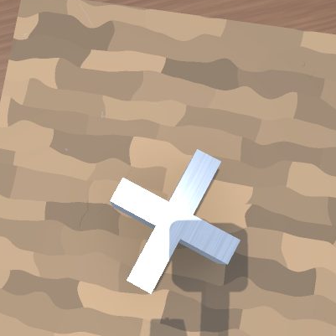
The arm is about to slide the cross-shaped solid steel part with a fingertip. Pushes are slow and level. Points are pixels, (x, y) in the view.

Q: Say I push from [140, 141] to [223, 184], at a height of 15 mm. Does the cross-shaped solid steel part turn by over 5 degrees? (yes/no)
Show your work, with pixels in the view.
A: In the view, it goes mostly right.
The center of mass is at [172, 222].
The push's line passes above the center of mass.
Pushing right, above the center of mass, turns it clockwise.
Answer: yes
